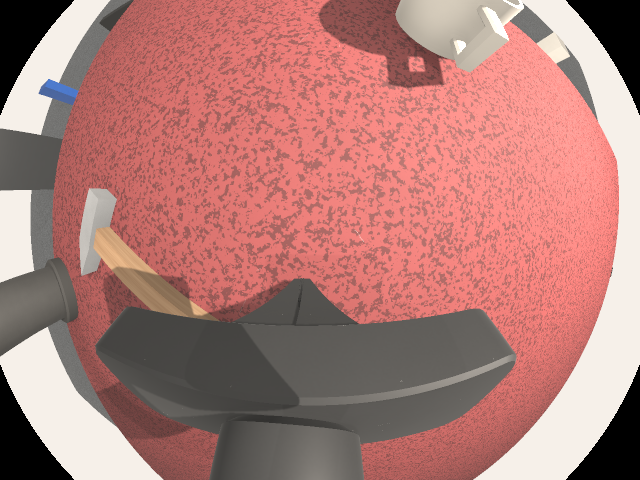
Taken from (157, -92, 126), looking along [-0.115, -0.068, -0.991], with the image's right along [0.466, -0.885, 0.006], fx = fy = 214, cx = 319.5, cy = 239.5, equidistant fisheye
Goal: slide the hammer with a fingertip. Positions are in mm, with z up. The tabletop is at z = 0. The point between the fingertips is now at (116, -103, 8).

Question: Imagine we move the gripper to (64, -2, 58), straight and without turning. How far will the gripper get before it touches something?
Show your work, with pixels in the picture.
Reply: Path of the gripper's tip: (302, 283) to (100, 294)
Height above the table: 8 mm to 58 mm
Nothing is in the way.
Answer: All the way

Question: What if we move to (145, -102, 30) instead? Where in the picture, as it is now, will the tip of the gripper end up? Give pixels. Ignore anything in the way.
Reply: (326, 243)

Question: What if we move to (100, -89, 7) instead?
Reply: (271, 293)
